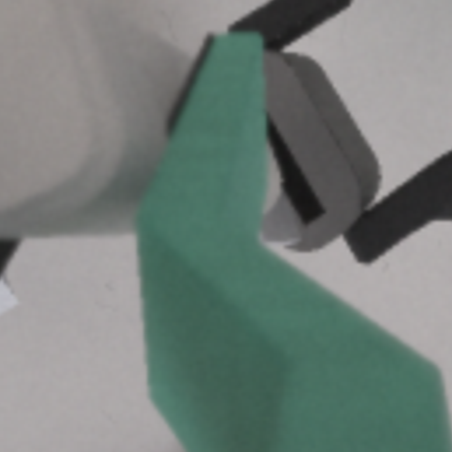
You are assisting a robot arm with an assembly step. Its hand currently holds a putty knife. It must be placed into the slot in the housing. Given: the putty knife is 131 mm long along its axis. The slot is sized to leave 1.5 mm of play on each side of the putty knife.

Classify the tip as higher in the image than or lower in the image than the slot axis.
lower

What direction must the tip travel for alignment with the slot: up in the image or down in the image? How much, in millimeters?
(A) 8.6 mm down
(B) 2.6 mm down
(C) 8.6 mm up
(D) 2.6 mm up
D

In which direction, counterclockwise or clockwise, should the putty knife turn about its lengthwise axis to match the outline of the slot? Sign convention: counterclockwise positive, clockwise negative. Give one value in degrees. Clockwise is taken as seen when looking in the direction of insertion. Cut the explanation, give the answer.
8

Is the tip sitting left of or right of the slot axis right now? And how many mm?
right, 1.7 mm

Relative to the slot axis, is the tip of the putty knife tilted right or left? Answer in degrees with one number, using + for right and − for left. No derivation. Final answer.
-2

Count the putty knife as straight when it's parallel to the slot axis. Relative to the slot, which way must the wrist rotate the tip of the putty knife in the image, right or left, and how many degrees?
Right, 2 degrees

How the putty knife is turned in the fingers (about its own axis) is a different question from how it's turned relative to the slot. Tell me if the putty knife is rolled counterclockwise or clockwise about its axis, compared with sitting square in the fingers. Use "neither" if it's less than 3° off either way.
counterclockwise

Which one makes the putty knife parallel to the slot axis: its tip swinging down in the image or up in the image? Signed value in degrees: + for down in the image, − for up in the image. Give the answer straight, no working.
-7

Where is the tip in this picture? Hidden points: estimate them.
[272, 171]

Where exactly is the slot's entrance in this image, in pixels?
[276, 153]

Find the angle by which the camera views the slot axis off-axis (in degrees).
11°

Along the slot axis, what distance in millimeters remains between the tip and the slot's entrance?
Hard to tell when looking along the axis: roughly 0 to 20 mm. A look from the side would help.

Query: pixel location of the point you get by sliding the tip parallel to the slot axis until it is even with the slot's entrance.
[284, 166]

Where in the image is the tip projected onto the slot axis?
[264, 157]
